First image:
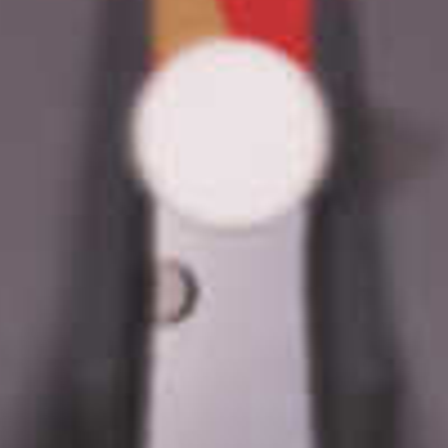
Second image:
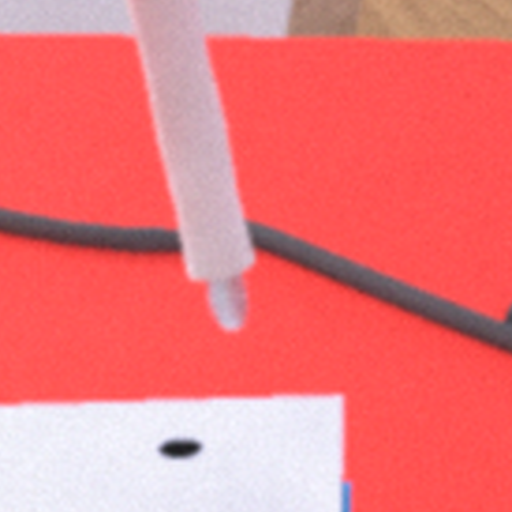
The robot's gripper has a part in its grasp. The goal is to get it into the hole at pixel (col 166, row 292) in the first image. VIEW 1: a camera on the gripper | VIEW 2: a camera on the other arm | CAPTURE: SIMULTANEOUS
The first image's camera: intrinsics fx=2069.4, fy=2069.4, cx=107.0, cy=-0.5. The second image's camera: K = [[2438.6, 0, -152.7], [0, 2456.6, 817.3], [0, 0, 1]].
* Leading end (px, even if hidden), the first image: (230, 168)
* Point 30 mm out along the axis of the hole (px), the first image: (238, 309)
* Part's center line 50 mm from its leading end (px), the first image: (230, 152)
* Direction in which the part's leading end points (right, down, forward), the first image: [0.06, 0.10, 0.99]
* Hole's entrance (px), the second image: (180, 448)
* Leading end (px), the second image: (234, 325)
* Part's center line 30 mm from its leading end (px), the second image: (177, 68)
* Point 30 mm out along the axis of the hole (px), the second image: (169, 198)
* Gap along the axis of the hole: 11 mm
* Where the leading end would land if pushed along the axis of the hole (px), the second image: (236, 414)
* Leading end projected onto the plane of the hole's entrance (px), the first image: (204, 171)
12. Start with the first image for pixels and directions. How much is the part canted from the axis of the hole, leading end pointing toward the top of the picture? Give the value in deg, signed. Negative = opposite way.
0
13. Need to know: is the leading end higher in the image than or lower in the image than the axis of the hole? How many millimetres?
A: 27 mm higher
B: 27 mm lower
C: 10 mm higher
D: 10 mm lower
C
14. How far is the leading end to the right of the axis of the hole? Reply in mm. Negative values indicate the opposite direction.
3
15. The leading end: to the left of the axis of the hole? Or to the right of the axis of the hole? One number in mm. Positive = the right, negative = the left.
3
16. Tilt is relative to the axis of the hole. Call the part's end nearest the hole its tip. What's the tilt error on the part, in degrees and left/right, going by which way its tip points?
11° right
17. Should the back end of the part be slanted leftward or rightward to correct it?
It should be slanted rightward.
